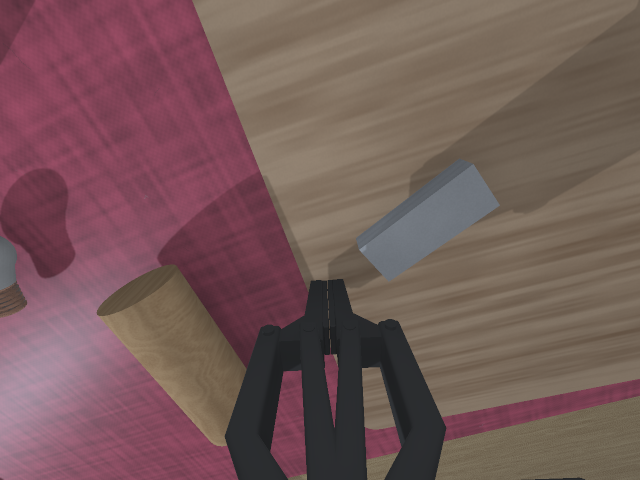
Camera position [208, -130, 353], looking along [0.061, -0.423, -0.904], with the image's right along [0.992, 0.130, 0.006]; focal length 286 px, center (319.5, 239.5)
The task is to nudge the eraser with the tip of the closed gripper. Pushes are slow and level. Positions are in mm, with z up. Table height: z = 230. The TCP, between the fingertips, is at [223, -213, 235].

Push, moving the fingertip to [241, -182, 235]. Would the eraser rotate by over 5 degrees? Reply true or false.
true

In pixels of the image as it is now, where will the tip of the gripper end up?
[375, 240]
